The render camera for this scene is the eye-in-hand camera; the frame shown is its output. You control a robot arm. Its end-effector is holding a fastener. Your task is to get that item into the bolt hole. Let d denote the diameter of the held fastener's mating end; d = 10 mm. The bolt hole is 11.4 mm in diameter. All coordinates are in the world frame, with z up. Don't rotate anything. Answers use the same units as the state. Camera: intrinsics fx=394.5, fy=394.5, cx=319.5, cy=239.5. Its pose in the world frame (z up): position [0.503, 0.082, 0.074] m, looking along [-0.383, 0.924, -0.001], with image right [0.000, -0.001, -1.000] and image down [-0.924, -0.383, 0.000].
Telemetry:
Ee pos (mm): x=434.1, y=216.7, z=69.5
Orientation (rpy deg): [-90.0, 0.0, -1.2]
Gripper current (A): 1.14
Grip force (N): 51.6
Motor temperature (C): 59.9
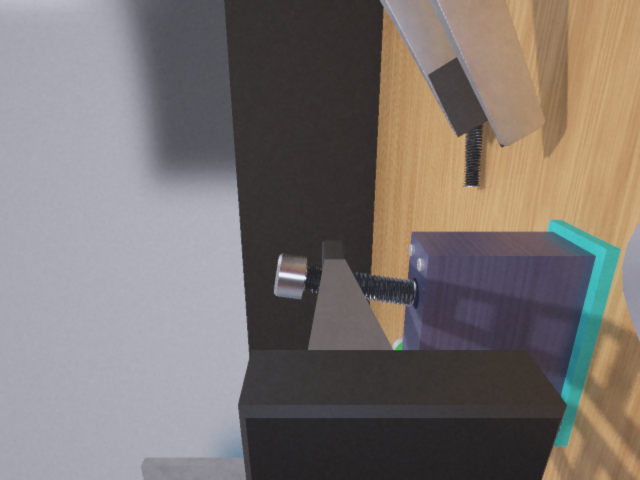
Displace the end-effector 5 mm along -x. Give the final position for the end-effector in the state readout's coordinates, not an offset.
x=429.1, y=216.7, z=69.5
